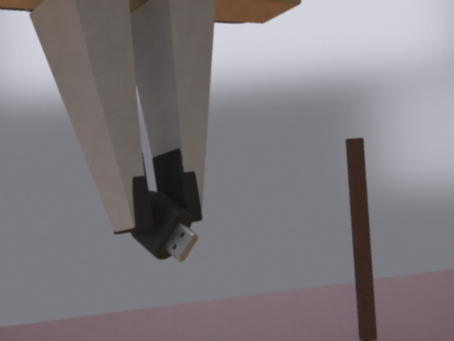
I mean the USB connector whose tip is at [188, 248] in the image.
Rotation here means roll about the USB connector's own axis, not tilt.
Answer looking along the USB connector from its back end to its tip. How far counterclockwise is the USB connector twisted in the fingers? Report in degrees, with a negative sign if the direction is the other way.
29

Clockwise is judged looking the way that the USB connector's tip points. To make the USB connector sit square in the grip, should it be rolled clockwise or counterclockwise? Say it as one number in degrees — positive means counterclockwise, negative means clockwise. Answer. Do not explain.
-29
